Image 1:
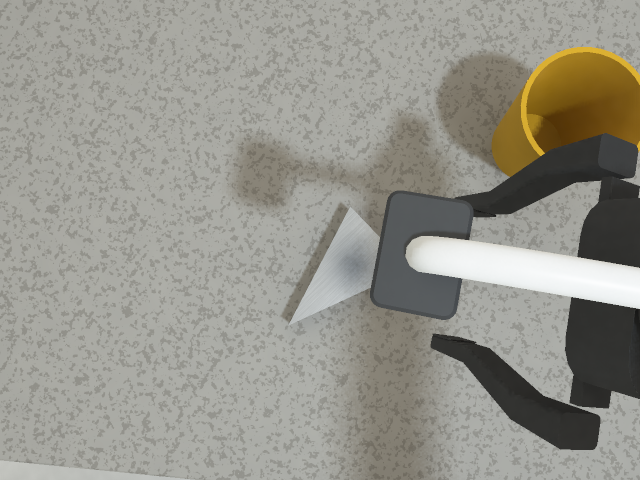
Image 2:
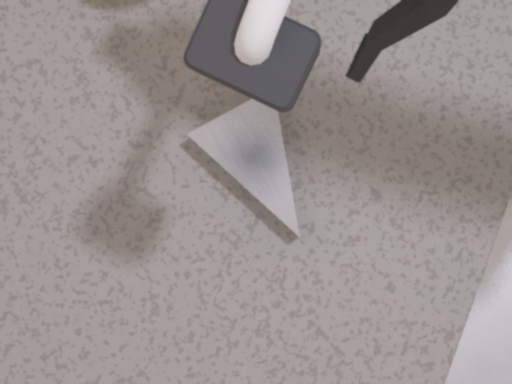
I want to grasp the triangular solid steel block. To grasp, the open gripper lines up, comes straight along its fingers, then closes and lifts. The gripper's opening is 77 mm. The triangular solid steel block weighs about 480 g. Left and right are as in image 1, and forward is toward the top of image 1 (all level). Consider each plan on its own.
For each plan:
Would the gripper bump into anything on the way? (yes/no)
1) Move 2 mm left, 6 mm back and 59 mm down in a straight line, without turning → no
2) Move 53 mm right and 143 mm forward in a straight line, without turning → yes
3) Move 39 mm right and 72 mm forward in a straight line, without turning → yes
